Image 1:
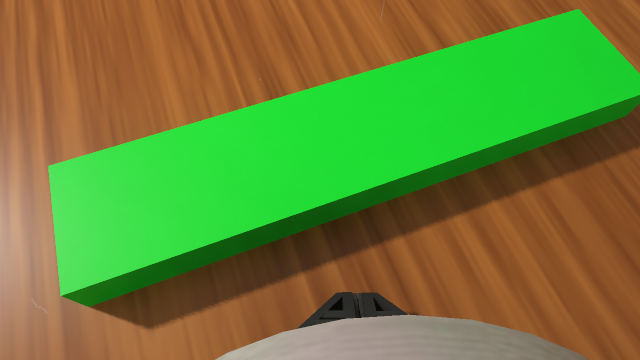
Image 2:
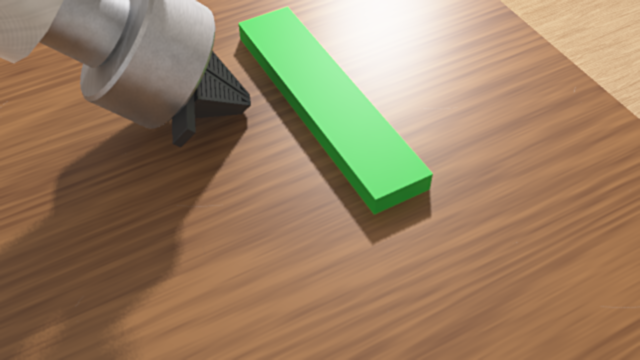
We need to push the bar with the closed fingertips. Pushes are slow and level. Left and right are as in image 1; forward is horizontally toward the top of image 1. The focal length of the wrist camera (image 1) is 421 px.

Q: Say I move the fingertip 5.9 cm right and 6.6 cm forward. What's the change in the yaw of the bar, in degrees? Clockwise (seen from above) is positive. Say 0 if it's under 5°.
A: -11
